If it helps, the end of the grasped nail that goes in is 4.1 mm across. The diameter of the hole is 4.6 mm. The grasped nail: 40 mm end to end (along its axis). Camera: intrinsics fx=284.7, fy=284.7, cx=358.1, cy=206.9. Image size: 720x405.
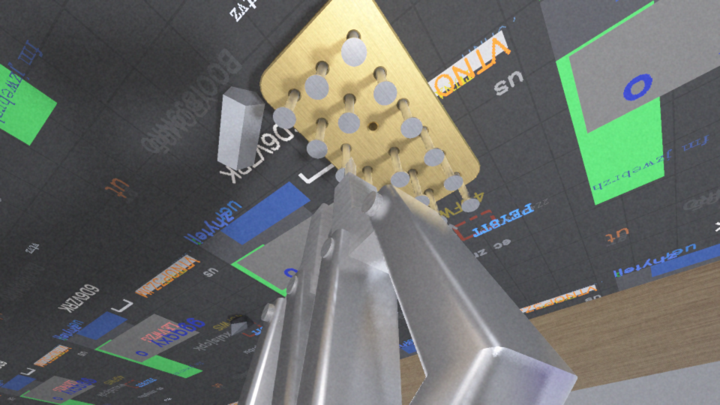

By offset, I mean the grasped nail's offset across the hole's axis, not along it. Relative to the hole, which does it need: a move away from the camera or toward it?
away

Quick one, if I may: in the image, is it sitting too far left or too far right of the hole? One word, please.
left

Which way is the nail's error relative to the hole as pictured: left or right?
Left
